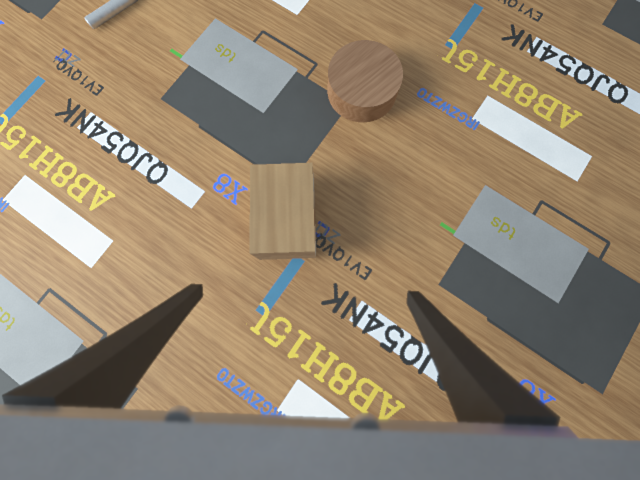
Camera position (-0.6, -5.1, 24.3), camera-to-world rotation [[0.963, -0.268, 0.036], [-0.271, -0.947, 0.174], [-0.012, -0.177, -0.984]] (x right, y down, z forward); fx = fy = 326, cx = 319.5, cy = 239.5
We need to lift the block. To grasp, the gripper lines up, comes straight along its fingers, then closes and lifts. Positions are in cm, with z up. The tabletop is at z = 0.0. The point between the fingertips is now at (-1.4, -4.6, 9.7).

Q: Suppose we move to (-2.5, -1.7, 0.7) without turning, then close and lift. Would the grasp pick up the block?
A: No

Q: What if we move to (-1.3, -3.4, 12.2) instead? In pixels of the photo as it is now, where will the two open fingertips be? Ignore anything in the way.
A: (173, 254) and (414, 262)

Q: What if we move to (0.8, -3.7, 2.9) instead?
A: (269, 270) and (407, 274)

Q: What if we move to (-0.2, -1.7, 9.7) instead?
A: (213, 220) and (410, 226)

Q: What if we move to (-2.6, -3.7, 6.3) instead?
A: (200, 281) and (364, 286)

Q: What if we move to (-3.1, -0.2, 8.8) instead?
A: (157, 211) and (339, 216)

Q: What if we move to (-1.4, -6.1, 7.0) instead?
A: (228, 319) and (402, 325)

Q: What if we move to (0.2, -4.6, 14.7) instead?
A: (191, 271) and (499, 280)

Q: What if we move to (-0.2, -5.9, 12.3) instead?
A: (216, 312) and (468, 321)
